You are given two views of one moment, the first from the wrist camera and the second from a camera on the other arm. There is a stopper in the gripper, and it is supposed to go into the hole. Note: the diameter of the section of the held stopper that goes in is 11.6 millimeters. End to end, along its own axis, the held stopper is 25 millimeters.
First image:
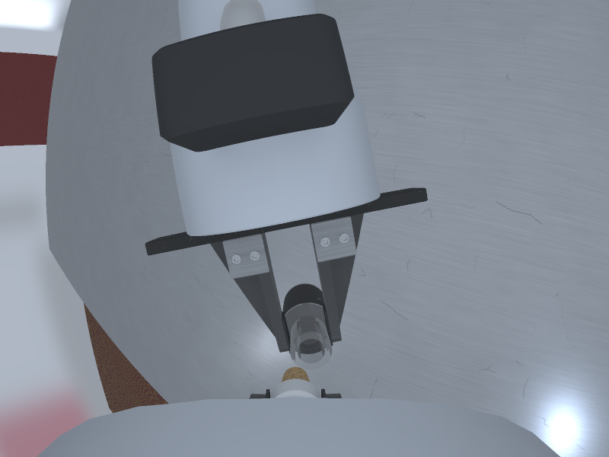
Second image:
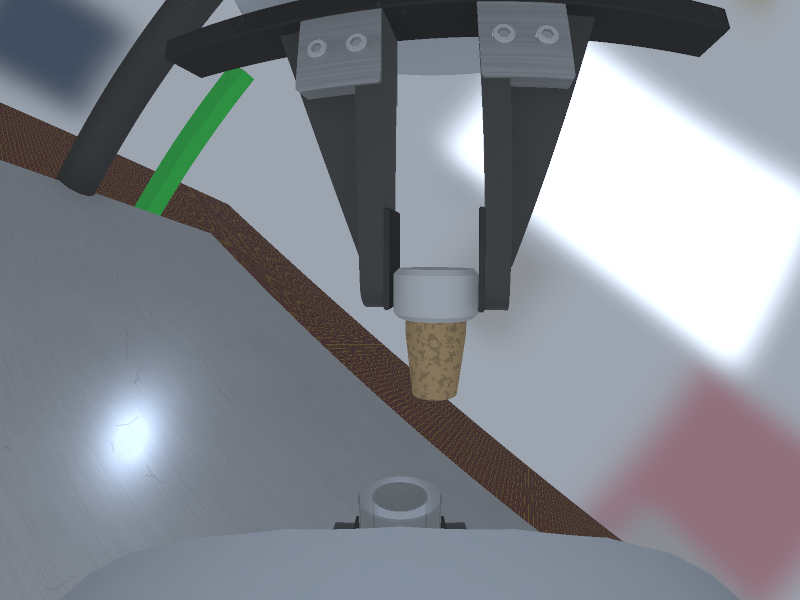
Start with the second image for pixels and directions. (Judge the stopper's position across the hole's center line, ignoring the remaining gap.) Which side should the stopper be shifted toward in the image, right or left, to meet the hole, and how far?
Left, 7.0 mm
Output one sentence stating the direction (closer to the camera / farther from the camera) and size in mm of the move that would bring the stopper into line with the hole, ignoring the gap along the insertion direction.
Move it 1.5 mm farther from the camera.
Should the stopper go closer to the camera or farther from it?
Farther
